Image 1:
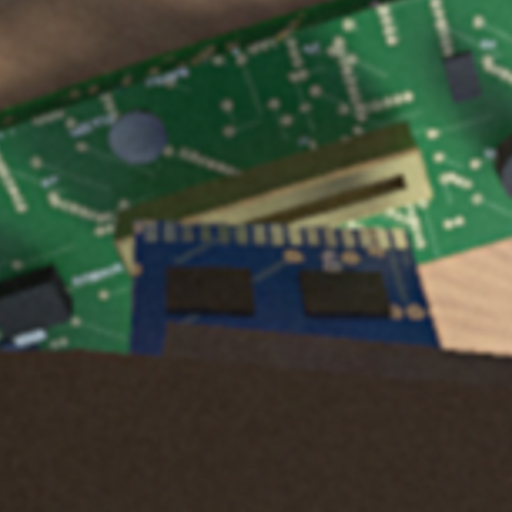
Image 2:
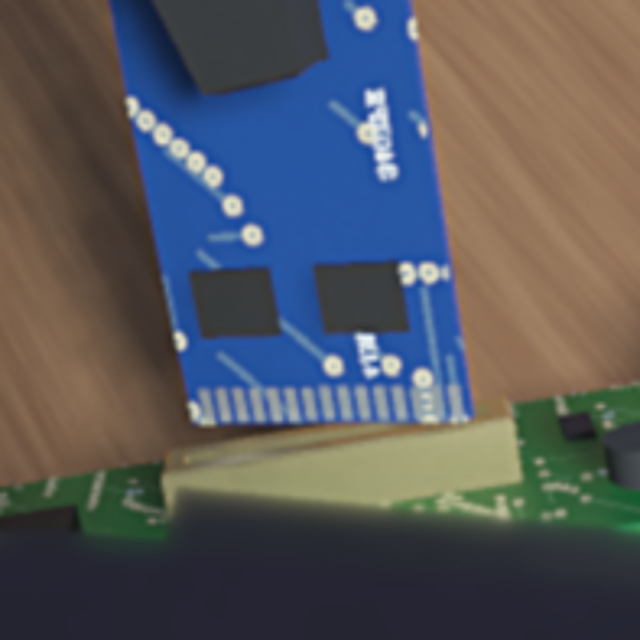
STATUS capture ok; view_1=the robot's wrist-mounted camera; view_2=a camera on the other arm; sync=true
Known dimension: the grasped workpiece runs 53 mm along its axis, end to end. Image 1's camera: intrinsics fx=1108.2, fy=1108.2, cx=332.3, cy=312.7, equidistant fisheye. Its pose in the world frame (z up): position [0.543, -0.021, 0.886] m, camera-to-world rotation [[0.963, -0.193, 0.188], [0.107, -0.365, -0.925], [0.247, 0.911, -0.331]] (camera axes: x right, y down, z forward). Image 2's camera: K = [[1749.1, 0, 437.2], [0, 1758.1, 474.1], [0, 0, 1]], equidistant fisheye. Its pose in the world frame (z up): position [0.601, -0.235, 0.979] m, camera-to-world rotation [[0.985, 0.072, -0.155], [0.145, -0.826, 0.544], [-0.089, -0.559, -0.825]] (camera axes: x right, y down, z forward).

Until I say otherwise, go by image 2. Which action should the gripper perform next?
Turn the grasped workpiece 23° counterclockwise, as seen from its tail end. Then slide it straight in.
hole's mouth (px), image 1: (272, 221)
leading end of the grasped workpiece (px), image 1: (271, 229)
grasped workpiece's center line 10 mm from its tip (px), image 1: (278, 281)
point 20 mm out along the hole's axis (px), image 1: (289, 330)
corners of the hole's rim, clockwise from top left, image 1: (140, 254), (403, 172), (408, 188), (147, 269)
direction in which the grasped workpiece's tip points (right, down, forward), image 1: [-0.12, -0.61, 0.78]
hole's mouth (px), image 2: (335, 434)
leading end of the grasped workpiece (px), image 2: (330, 420)
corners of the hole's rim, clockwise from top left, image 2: (186, 454), (486, 406), (488, 413), (184, 463)
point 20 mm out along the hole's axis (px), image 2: (302, 250)
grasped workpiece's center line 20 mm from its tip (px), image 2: (296, 235)
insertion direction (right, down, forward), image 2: [0.14, 0.91, 0.40]
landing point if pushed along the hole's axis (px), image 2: (332, 434)
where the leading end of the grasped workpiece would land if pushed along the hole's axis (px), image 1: (270, 221)
